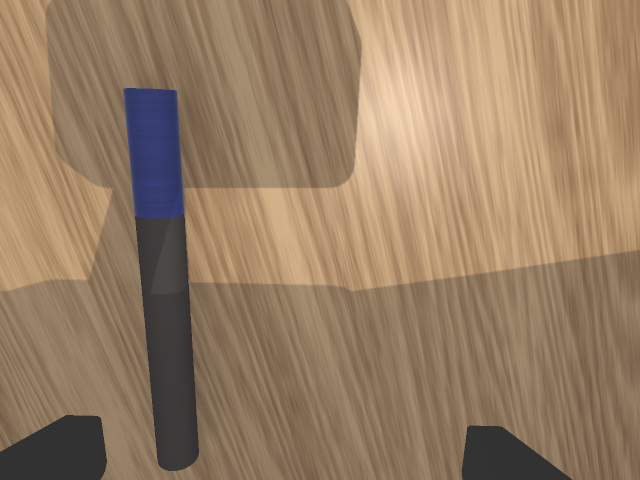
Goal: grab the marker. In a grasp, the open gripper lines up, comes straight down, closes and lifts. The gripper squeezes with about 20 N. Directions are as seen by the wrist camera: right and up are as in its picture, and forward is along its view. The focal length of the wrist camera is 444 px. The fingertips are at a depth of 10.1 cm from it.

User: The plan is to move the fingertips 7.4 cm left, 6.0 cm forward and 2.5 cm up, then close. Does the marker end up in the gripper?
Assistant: Yes
